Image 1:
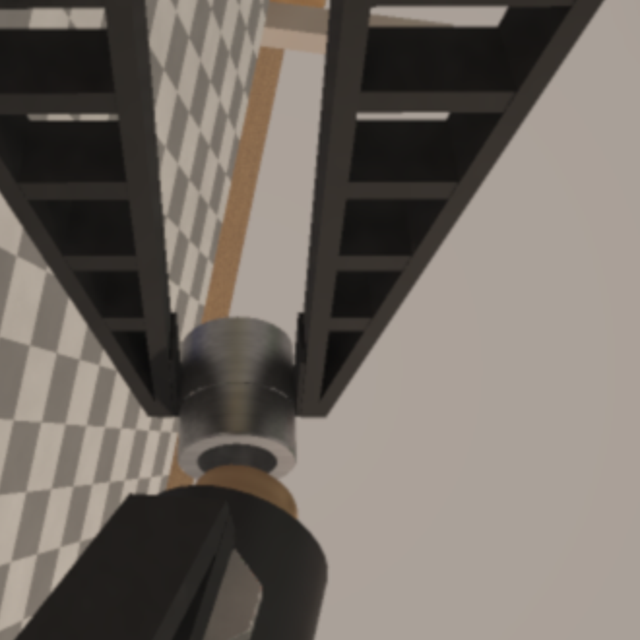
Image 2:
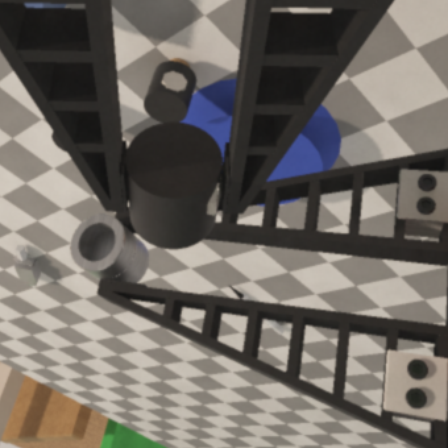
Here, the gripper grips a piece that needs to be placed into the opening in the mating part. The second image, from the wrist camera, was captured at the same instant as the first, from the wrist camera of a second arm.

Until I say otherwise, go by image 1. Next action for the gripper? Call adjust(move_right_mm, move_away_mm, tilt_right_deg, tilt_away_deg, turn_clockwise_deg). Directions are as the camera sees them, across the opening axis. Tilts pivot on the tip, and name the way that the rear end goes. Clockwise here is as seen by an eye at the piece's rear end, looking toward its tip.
adjust(-1.3, 37.1, 14, 17, 0)
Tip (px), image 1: [246, 501]
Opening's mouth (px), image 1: [237, 462]
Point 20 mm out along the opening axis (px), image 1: [236, 572]
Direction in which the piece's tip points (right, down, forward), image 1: [0.26, -0.63, 0.73]
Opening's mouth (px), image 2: [96, 241]
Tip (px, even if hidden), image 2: [173, 228]
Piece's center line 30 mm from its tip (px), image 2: [173, 165]
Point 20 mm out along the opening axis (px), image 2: [70, 221]
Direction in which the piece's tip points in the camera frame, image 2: [-0.01, 0.59, 0.81]
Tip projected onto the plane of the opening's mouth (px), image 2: [197, 254]
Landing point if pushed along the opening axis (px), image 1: [245, 342]
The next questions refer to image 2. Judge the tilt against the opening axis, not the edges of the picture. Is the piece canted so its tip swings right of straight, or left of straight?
Left
